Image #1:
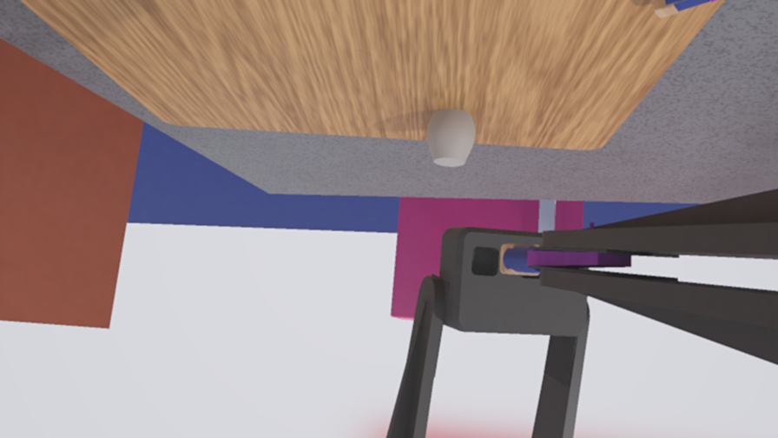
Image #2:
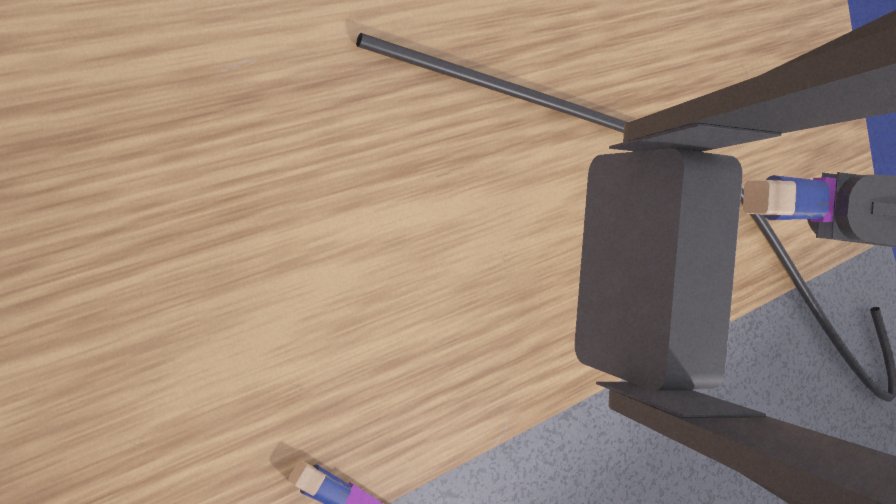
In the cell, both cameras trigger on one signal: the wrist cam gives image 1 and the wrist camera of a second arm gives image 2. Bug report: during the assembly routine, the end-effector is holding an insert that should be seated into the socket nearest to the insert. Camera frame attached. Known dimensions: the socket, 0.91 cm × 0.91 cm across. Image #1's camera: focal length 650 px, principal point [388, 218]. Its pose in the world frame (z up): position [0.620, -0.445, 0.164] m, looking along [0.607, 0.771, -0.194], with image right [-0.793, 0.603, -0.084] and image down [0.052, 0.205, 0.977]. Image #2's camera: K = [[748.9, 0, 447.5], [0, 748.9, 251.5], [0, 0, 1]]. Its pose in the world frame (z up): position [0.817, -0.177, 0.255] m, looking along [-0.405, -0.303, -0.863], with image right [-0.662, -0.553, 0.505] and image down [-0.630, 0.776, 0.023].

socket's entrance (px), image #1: [485, 261]
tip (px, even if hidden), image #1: [513, 259]
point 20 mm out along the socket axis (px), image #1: [513, 264]
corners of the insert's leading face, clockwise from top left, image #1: [501, 244], [527, 246], [525, 274], [499, 272]
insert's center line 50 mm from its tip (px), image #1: [614, 259]
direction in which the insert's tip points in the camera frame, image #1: [-0.22, 0.06, 0.97]
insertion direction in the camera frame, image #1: [-0.26, 0.02, 0.96]
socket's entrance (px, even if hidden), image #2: [672, 201]
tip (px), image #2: [755, 197]
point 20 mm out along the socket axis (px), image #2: [740, 207]
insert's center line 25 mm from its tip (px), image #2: [829, 200]
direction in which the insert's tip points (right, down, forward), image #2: [-0.91, 0.00, -0.41]
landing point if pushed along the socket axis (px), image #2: [669, 188]
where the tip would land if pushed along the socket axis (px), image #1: [477, 256]
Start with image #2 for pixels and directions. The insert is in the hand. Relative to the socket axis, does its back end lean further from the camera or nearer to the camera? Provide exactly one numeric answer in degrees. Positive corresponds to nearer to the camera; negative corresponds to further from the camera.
-2.1
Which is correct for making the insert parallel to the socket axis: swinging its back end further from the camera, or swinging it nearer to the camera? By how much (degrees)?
nearer, 2.1 degrees
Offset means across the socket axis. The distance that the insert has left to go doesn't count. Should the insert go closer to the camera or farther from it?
Closer
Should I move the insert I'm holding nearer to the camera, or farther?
I should move it nearer.
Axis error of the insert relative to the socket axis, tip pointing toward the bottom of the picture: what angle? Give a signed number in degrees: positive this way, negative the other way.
2.5
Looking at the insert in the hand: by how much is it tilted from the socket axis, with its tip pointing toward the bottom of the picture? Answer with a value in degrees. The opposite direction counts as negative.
2.5
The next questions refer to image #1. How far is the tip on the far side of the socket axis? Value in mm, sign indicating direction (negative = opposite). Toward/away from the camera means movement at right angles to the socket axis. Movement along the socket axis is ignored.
-3.0
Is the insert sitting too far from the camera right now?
No
